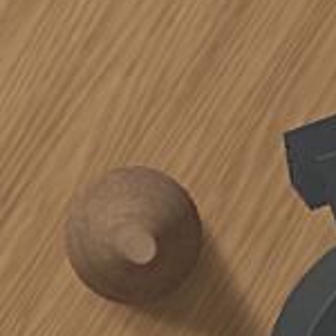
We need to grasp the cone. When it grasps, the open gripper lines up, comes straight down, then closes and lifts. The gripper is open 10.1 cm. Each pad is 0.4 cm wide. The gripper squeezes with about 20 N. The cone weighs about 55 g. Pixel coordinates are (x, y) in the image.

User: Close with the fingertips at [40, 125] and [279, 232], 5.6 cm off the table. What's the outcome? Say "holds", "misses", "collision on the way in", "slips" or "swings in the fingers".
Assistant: misses
